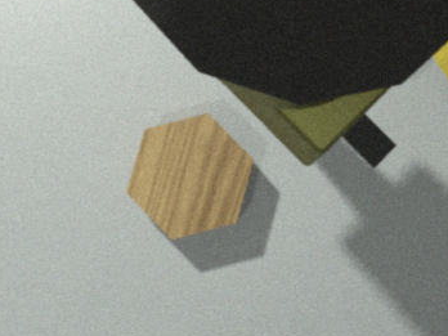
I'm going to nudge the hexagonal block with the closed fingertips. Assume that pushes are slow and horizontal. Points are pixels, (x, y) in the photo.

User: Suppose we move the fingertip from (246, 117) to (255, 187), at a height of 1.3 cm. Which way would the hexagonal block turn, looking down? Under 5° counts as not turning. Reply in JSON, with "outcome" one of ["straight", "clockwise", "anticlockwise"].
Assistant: {"outcome": "clockwise"}
